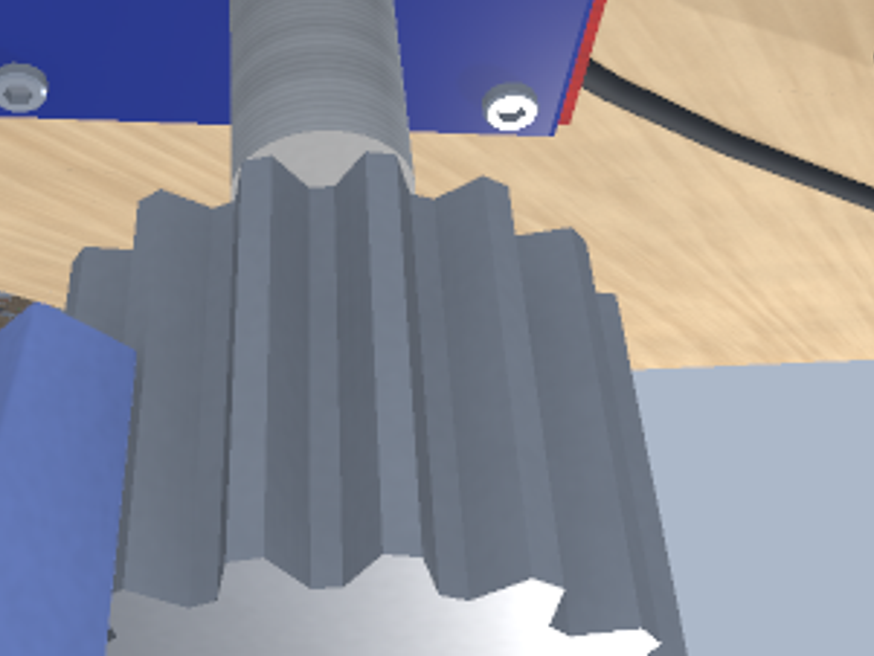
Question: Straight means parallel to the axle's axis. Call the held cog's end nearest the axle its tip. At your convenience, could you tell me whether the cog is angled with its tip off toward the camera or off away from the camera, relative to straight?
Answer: Away
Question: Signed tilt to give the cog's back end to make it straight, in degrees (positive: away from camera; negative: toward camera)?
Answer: +2°
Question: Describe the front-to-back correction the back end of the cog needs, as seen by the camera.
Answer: Leaning away from the camera
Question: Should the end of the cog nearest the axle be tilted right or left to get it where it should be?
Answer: left
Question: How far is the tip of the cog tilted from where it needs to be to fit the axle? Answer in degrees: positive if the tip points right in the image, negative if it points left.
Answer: +2°
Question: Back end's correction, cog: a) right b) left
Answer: a
